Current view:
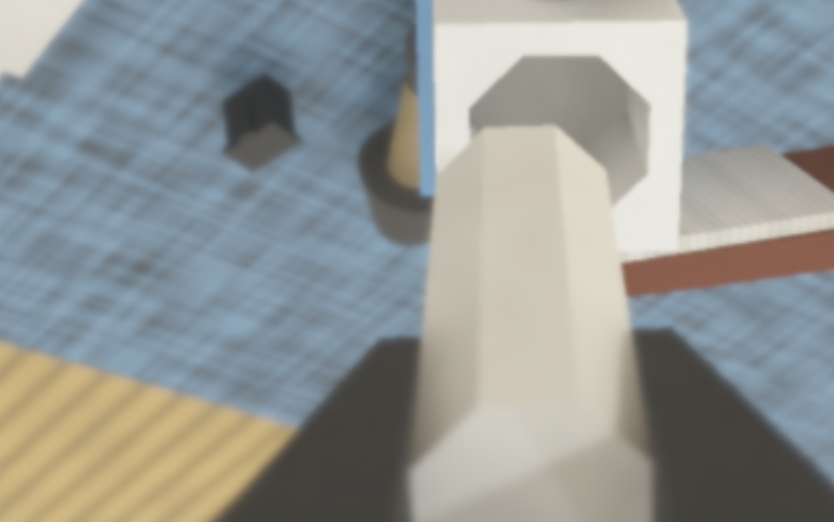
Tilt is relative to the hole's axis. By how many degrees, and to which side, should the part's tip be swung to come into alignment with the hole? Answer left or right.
2 degrees, left
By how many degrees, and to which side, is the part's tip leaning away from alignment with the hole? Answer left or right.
2 degrees, right
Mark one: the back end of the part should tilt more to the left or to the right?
right
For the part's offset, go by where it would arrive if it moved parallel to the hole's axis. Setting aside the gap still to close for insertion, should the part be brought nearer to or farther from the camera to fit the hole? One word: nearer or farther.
nearer
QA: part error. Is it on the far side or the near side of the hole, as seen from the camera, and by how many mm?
Far side, 1 mm
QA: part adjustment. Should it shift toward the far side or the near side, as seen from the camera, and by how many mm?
Near side, 1 mm
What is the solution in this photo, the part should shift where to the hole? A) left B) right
B
